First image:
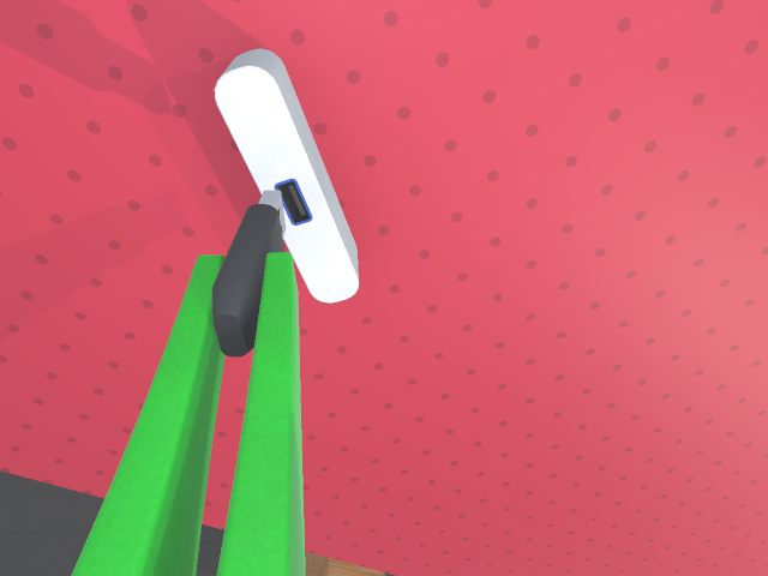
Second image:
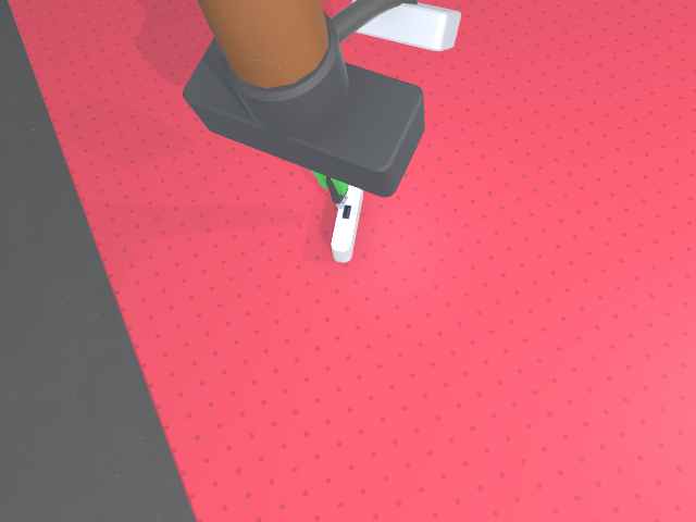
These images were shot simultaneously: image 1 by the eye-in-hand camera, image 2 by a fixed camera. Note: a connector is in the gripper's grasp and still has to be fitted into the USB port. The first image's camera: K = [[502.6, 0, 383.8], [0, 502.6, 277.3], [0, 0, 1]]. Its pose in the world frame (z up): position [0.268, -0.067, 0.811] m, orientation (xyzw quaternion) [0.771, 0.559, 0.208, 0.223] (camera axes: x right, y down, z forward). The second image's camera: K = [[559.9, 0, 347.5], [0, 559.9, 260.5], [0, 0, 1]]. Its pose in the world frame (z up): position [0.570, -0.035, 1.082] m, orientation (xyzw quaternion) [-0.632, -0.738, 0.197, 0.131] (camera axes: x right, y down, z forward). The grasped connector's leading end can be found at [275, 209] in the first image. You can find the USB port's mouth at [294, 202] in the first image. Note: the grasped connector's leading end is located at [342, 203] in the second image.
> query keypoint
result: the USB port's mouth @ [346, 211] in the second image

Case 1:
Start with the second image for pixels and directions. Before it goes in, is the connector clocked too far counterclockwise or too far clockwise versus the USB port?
clockwise

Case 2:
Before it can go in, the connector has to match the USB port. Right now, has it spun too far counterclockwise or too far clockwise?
clockwise

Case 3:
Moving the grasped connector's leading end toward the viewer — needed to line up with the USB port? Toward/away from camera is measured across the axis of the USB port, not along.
yes

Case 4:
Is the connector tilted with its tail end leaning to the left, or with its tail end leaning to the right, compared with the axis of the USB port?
left

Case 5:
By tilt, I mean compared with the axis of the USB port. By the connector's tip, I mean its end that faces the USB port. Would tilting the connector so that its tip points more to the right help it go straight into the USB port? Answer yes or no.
no

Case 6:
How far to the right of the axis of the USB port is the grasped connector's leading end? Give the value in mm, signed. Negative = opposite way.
-2

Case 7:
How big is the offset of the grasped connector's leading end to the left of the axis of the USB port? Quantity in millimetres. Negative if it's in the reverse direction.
2
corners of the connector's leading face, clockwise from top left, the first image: [263, 189], [280, 189], [286, 229], [269, 228]
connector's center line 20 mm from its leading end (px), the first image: [259, 253]
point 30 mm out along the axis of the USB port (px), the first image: [284, 261]
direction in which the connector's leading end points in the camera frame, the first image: [0.01, -0.62, 0.79]
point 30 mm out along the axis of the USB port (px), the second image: [344, 191]
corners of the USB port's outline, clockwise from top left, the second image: [345, 205], [350, 206], [348, 218], [342, 217]
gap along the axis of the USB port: 8 mm
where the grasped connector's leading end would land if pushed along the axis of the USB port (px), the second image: [343, 208]
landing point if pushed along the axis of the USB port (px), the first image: [278, 196]
